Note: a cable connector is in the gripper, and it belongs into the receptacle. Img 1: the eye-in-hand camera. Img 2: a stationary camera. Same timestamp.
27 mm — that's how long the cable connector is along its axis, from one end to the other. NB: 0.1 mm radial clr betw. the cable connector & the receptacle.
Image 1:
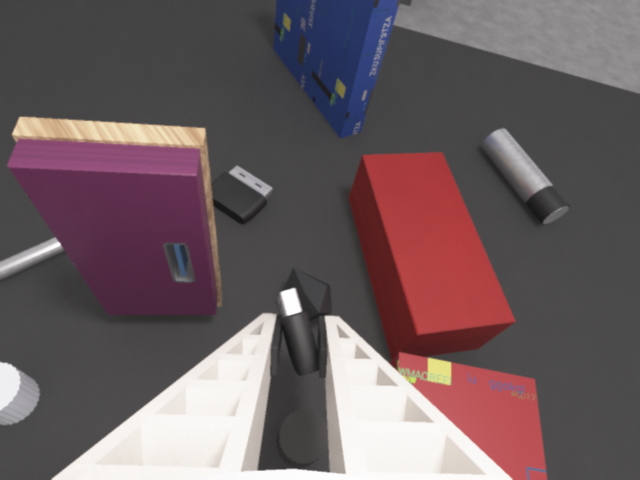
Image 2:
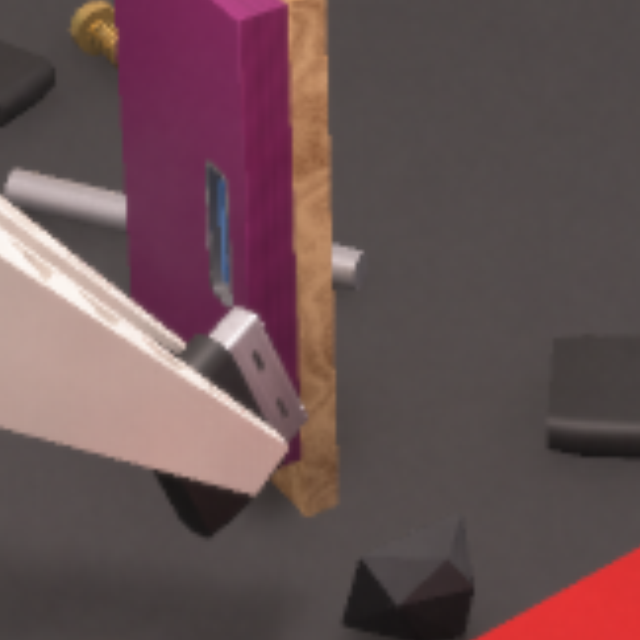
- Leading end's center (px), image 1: (285, 293)
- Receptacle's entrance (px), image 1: (180, 264)
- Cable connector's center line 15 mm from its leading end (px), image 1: (297, 335)
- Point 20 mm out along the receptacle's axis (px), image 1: (173, 317)
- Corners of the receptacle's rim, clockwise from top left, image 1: (165, 244), (184, 244), (192, 281), (176, 281)
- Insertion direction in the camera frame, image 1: [-0.06, -0.85, 0.53]
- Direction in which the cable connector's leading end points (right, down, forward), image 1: [-0.29, -0.94, 0.17]
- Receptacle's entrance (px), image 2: (218, 235)
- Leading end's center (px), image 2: (272, 362)
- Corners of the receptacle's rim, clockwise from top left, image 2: (207, 163), (224, 179), (230, 305), (213, 288)
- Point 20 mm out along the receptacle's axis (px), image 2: (117, 271)
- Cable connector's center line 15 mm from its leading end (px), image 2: (215, 427)
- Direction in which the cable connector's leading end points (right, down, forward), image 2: [0.63, -0.63, 0.45]
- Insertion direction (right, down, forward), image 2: [0.86, -0.27, 0.43]
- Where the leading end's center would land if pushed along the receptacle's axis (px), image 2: (330, 340)
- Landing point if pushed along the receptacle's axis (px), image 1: (285, 265)
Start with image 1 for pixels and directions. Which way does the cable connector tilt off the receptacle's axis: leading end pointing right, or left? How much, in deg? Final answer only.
17° left
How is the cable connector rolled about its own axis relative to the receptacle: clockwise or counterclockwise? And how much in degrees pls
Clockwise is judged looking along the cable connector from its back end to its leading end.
5° counterclockwise
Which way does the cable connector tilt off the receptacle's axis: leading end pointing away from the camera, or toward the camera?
Toward
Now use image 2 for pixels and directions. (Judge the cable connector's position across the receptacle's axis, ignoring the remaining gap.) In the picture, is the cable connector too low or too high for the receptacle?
It's too low in the picture.
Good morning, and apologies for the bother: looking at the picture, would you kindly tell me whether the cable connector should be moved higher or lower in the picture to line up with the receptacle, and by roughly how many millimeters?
Higher, by 23.1 mm
